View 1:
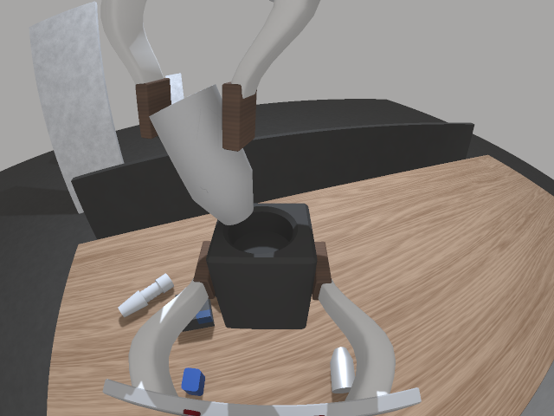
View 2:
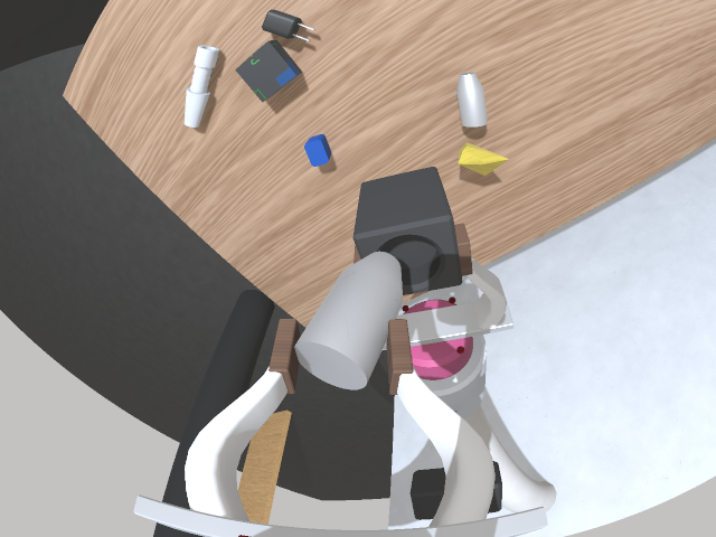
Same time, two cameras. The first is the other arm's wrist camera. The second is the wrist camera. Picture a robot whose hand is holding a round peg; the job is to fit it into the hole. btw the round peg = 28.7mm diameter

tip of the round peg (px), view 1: (237, 213)
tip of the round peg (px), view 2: (384, 265)
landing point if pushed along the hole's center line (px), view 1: (238, 220)
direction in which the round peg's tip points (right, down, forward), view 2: [0.39, -0.64, 0.66]
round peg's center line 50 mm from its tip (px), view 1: (188, 113)
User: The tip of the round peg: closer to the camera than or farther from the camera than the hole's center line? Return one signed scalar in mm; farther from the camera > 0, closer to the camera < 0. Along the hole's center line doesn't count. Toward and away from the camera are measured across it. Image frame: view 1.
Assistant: 7
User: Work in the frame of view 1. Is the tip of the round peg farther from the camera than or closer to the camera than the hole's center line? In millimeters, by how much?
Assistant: farther, 7 mm
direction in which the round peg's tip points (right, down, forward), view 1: [0.33, 0.79, 0.51]
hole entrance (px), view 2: (409, 264)
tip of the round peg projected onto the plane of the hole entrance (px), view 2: (384, 260)
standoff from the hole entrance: 4 mm
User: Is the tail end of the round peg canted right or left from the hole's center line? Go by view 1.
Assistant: left
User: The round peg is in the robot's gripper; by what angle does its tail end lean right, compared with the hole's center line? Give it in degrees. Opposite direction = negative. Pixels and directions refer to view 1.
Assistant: -19
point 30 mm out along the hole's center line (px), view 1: (257, 166)
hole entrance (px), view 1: (260, 227)
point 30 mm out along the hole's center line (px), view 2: (412, 312)
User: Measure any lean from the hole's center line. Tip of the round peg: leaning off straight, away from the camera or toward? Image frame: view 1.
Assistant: Toward
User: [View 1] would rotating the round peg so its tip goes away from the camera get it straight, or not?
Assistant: yes
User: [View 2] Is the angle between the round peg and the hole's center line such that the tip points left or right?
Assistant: right
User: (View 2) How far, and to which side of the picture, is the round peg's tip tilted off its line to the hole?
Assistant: 19° to the right
